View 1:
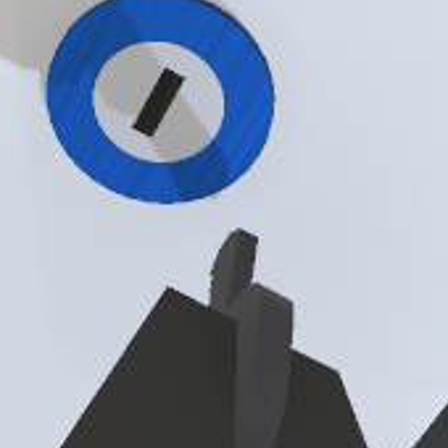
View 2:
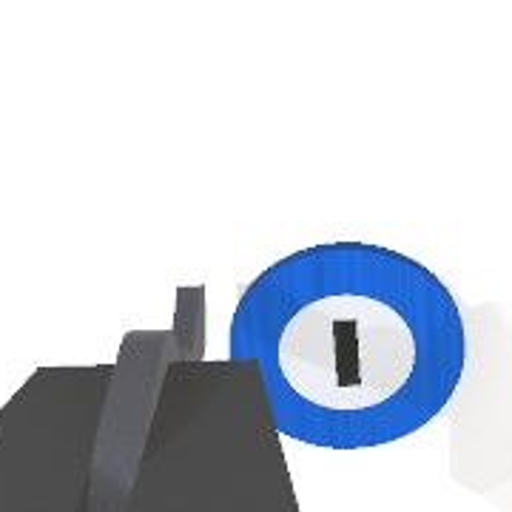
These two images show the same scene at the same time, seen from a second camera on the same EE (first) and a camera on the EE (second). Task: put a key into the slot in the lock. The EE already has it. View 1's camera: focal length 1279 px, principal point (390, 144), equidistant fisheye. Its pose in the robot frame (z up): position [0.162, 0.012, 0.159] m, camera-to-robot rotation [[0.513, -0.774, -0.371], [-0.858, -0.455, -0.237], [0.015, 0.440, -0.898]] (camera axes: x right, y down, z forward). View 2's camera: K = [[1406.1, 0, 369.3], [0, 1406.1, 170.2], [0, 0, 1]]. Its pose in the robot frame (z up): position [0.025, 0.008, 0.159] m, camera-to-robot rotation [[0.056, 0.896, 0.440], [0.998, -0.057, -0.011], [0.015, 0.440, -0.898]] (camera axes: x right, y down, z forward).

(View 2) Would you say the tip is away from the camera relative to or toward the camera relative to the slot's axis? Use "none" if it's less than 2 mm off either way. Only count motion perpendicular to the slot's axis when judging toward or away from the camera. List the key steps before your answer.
View 2: tip at (193, 295), slot at (346, 353)
View 1: tip at (233, 245), slot at (158, 103)
Let g be the gap along the axis, d the offset away from view 2's camera, and s the offset to the right in view 2
s ≈ -15.6 mm
In view 2 it looks -5.5 mm out along the axis: 0.55 g + 0.83 d + 0.08 s = -5.5
In view 1 it looks 11.7 mm out along the axis: 0.44 g - 0.86 d - 0.27 s = 11.7
Solving: g = 3.1 mm, d = -7.1 mm
=> toward

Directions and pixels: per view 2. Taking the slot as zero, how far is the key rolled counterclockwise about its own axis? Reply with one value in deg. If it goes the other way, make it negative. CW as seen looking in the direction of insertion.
-1

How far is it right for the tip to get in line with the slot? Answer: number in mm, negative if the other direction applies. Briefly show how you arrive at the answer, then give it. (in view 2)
Tip at (193, 295), slot at (346, 353)
Gap along the axis ≈ 3.0 mm
Pushed straight in, it lands at (196, 280)
Its miss has a component of 155.9 px left
Scale that way ≈ 10.0 px/mm
Offset = 155.9 / 10.0 = 15.6 mm
=> 15.6

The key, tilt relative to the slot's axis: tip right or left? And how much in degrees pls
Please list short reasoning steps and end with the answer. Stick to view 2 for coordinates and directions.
Tip at (193, 295)
10 mm back along its center line: (183, 353)
If it were straight, that would be at (183, 353)
The difference has a component of 0.0 px left
At about 11.12 px/mm, that's 0.0 / 11.12 = 0.0 mm
Its back end leans asin(0.0 / 10) = 0° that way
=> 0 degrees

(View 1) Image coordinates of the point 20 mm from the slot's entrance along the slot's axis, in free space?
(125, 194)

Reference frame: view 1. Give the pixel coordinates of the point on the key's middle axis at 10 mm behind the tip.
(224, 296)

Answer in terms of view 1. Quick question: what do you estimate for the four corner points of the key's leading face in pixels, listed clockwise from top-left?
(230, 232), (248, 242), (237, 258), (219, 248)

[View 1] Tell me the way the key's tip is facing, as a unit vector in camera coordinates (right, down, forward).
[-0.02, -0.44, 0.90]

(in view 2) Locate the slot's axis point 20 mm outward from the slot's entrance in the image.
(346, 478)

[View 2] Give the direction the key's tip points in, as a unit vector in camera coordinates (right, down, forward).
[-0.02, -0.44, 0.90]

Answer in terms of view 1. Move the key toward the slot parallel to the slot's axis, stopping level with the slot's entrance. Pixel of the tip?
(236, 231)

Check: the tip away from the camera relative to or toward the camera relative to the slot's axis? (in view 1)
away

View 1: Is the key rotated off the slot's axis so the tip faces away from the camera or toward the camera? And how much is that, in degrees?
0 degrees
